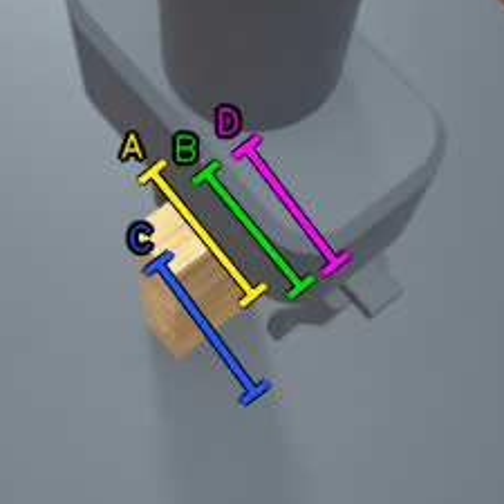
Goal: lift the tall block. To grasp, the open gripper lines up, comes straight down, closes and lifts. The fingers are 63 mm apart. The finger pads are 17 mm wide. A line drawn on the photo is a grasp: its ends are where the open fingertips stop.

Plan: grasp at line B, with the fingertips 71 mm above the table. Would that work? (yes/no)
yes
